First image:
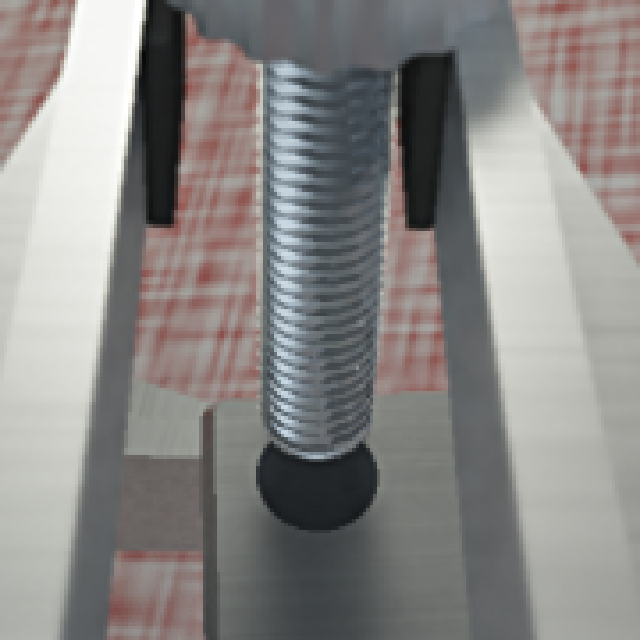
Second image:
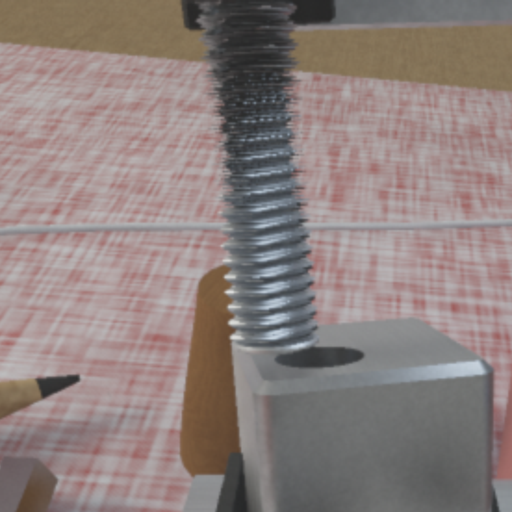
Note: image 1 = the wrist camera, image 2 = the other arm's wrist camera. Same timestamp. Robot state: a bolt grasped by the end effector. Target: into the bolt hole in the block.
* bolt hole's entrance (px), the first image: [317, 475]
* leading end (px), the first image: [316, 412]
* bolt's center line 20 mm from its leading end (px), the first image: [322, 253]
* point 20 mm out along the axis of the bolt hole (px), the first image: [325, 321]
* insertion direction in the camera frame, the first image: [-0.03, 0.80, 0.60]
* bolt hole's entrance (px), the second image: [319, 356]
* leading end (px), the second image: [276, 345]
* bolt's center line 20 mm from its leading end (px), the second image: [259, 155]
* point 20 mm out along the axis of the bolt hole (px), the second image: [309, 170]
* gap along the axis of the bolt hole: 2 mm
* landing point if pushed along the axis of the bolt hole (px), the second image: [277, 360]
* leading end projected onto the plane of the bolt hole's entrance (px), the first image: [315, 424]
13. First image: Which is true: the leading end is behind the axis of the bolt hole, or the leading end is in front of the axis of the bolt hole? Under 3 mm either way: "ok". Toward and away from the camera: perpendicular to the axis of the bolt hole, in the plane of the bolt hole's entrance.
behind
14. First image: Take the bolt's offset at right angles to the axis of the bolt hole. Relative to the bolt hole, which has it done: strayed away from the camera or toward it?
away
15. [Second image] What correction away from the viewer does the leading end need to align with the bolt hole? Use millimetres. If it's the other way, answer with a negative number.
1
